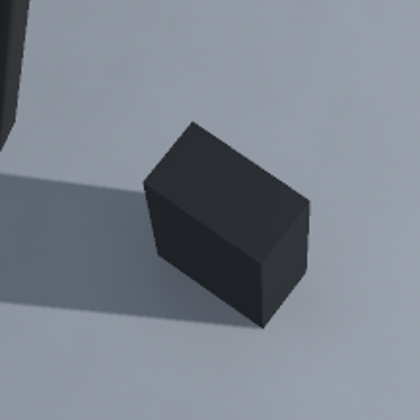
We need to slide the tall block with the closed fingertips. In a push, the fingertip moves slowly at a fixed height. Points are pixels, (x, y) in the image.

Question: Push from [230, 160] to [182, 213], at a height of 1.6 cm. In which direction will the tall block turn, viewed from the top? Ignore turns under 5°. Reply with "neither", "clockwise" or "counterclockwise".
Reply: counterclockwise
